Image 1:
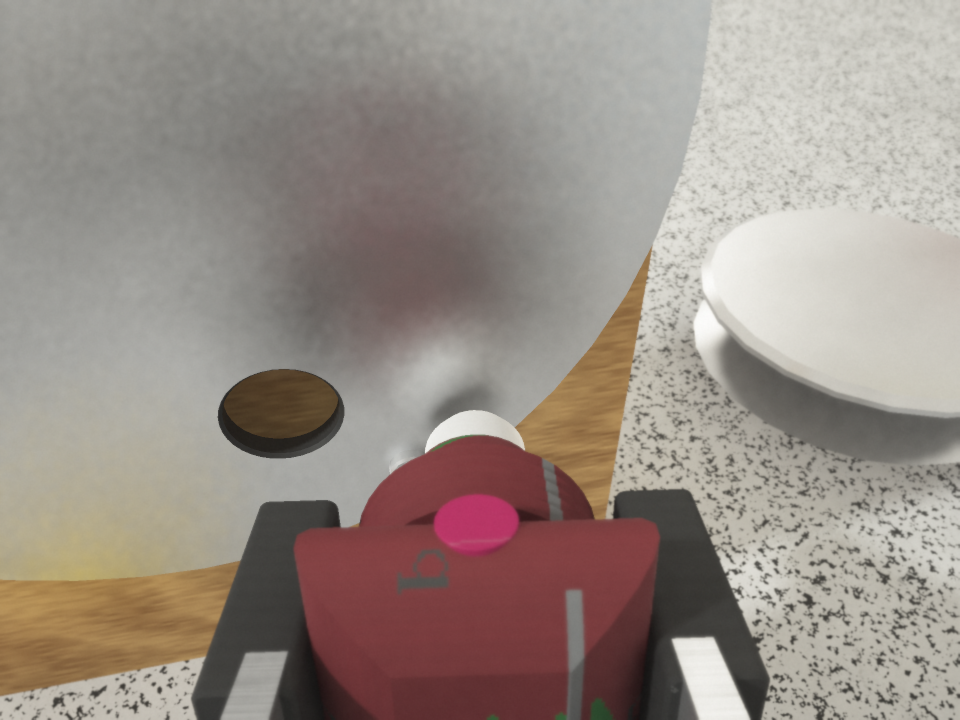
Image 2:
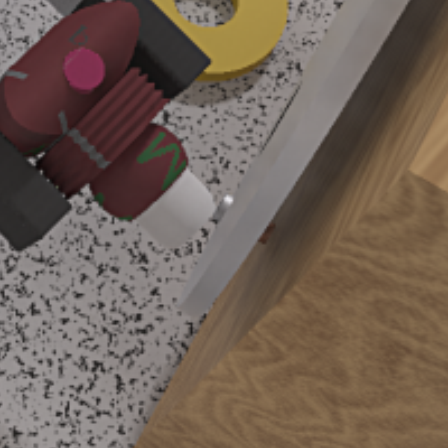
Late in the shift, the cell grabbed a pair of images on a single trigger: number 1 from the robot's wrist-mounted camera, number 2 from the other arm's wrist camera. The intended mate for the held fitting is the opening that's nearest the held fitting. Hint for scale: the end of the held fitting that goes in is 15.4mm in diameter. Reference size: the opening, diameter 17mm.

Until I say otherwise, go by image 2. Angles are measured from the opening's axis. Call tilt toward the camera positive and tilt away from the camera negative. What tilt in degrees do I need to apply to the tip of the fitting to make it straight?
+7°
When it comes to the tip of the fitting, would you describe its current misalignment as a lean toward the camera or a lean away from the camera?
Away
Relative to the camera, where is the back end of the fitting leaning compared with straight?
Toward the camera
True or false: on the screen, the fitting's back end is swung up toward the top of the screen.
True
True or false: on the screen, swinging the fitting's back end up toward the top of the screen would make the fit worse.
True
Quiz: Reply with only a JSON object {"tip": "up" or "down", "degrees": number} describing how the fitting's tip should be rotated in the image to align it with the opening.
{"tip": "up", "degrees": 15}
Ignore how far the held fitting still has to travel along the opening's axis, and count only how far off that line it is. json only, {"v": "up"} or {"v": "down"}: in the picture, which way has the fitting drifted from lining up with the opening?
{"v": "down"}
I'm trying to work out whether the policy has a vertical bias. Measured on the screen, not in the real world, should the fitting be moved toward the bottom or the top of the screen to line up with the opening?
Top
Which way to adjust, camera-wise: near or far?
Far.
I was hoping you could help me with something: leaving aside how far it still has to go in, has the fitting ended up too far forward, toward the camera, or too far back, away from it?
forward
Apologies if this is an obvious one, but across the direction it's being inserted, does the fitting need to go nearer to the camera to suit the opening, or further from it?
further
